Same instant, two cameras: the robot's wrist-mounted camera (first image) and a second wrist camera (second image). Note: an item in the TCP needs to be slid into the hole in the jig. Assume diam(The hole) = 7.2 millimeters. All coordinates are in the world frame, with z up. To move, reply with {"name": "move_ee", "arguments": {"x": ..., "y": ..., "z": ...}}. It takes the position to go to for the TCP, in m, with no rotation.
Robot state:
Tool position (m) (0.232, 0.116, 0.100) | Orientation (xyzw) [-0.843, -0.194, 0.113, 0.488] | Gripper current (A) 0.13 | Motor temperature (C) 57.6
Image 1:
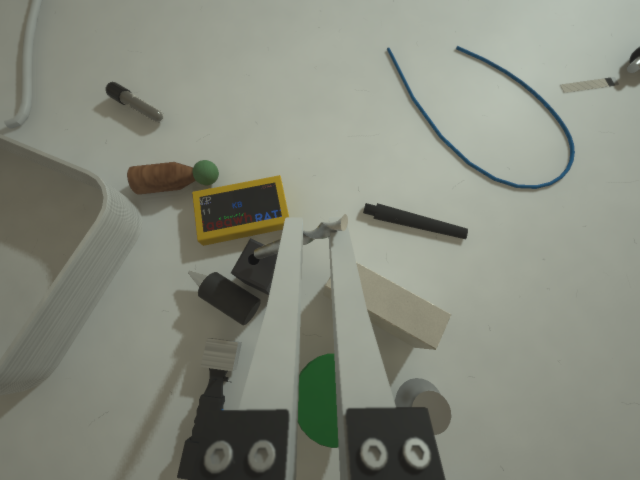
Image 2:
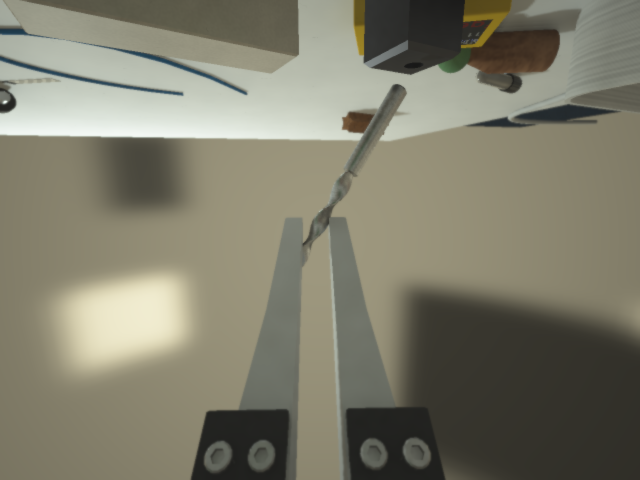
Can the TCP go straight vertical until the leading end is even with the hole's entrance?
{"name": "move_ee", "arguments": {"x": 0.232, "y": 0.116, "z": 0.092}}
